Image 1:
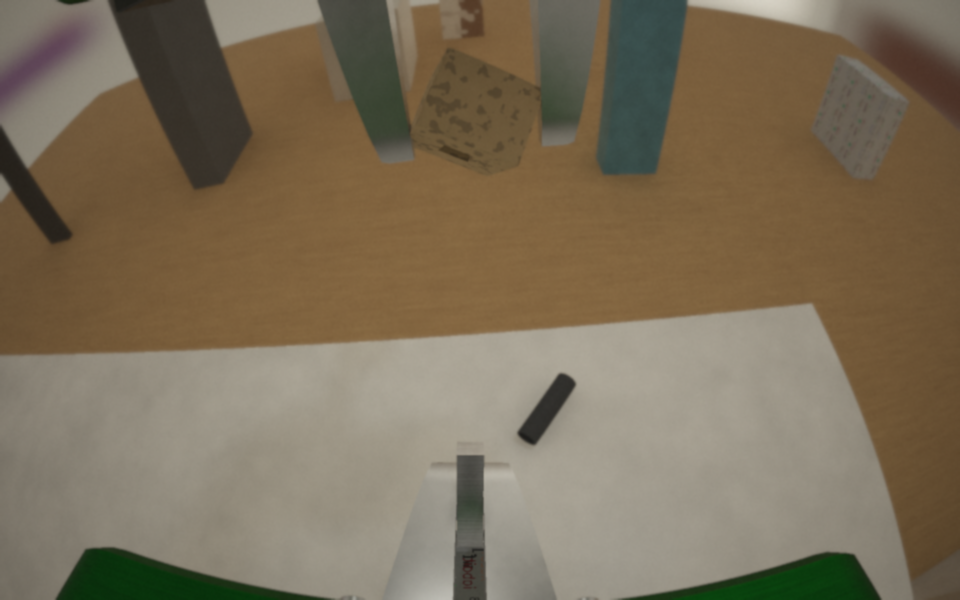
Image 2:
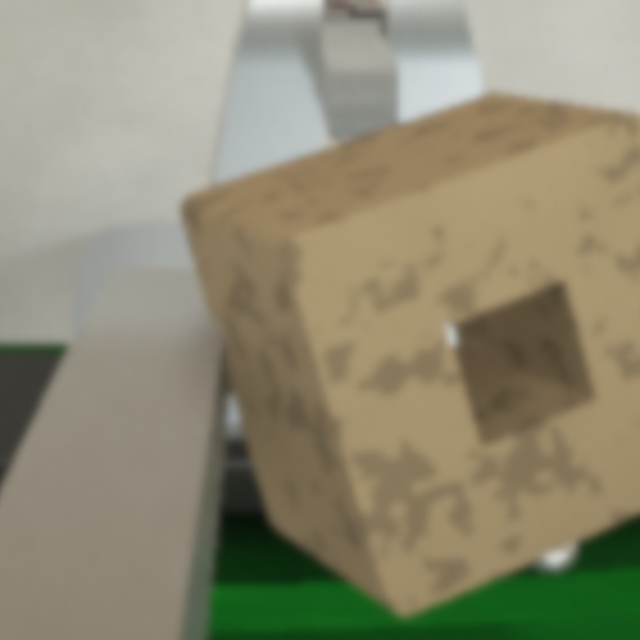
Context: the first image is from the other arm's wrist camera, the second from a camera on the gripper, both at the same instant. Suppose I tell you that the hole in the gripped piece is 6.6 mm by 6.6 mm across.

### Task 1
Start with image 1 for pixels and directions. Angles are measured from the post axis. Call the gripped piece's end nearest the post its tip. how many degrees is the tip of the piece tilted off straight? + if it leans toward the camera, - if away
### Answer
+6°
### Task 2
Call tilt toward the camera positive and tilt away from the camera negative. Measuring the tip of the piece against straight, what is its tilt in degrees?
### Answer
+6°
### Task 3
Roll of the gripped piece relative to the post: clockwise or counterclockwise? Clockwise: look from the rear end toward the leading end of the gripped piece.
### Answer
Counterclockwise
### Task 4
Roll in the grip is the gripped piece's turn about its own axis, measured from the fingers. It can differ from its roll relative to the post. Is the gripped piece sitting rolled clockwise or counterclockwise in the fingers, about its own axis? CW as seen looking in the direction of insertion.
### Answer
Counterclockwise
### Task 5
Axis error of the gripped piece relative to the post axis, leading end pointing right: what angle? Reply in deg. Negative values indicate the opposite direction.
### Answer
-19
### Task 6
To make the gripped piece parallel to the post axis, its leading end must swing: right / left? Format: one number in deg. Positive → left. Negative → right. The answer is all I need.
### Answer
-19
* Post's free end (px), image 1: (470, 448)
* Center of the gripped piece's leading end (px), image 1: (456, 153)
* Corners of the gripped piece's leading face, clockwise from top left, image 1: (415, 124), (519, 167), (488, 177), (403, 144)
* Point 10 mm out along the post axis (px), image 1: (470, 407)
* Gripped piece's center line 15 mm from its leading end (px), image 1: (481, 87)
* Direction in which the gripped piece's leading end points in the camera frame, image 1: [-0.33, 0.94, 0.07]
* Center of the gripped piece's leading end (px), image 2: (388, 310)
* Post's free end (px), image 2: (364, 104)
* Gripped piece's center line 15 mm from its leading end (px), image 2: (512, 359)
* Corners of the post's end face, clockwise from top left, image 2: (328, 69), (400, 69), (400, 138), (328, 139)
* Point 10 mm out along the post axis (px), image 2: (373, 127)
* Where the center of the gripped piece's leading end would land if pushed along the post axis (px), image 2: (325, 101)
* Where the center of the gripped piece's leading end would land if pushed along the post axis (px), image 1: (455, 447)
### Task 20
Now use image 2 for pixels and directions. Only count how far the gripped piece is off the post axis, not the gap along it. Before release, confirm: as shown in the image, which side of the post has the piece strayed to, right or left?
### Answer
Left
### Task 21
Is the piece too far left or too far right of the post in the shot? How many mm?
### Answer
Left, 3.3 mm
